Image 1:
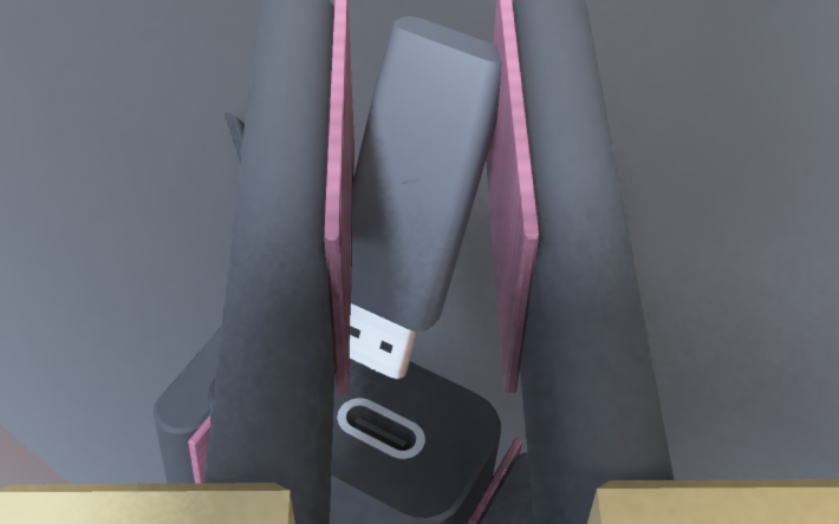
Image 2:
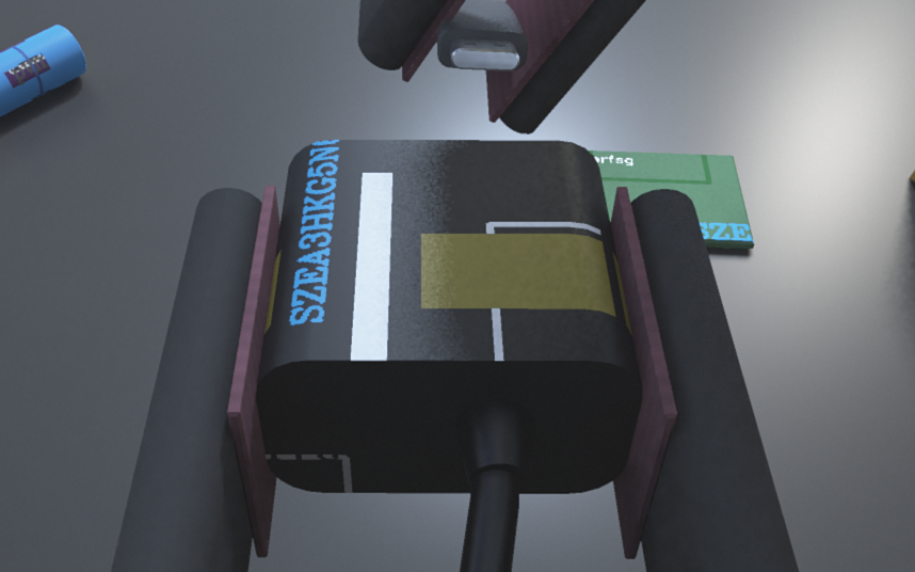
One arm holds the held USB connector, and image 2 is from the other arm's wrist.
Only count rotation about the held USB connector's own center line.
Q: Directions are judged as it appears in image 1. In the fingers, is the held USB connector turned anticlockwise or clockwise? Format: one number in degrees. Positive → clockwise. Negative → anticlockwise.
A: 25

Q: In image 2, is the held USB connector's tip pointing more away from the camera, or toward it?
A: Toward

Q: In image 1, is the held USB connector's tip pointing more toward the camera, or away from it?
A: Away
